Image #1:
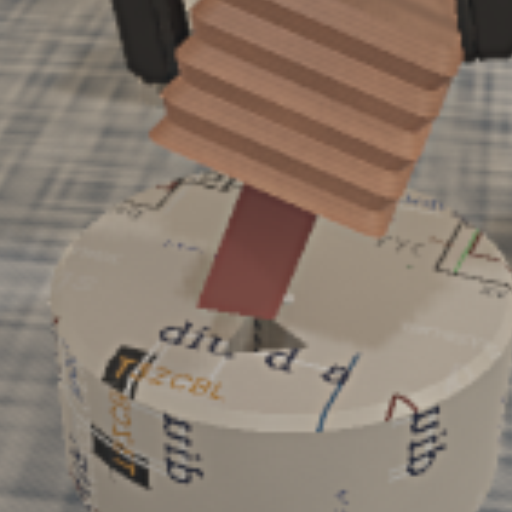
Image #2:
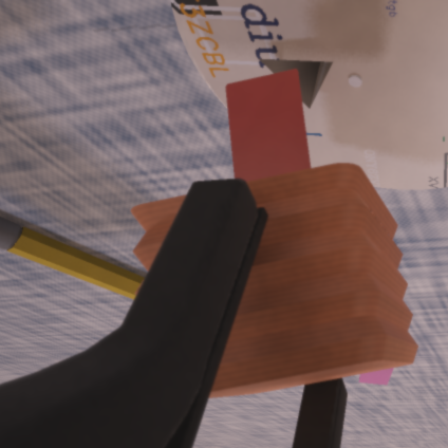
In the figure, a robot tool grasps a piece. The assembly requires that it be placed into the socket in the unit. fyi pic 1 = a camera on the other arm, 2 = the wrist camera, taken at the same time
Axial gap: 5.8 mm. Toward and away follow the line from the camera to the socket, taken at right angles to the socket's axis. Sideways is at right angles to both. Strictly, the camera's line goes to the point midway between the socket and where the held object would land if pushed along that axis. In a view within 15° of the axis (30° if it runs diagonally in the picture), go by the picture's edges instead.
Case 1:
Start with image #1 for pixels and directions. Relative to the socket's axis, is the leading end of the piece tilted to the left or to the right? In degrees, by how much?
19° left

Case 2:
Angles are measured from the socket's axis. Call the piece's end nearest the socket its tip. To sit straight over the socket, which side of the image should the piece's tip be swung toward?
Right

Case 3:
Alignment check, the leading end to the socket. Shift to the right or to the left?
Right

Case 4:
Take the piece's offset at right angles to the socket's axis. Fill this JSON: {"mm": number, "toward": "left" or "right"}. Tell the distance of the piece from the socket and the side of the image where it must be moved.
{"mm": 3.9, "toward": "right"}

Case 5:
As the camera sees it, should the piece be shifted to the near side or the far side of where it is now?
the far side

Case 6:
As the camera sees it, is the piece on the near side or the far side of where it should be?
the near side

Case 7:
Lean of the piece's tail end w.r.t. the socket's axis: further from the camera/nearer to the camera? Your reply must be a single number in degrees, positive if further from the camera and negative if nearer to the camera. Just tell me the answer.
6

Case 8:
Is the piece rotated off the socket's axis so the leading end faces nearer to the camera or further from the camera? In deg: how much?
6° nearer

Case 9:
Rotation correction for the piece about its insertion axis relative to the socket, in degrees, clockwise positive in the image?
+7
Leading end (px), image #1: [229, 301]
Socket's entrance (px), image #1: [261, 335]
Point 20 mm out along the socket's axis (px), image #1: [263, 191]
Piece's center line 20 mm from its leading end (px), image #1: [287, 152]
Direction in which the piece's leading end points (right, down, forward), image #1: [-0.35, 0.81, 0.47]
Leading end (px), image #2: [270, 87]
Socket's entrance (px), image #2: [300, 77]
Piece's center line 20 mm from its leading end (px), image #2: [286, 222]
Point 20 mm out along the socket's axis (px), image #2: [274, 183]
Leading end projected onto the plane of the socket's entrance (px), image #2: [278, 59]
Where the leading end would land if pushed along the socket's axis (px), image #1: [229, 340]
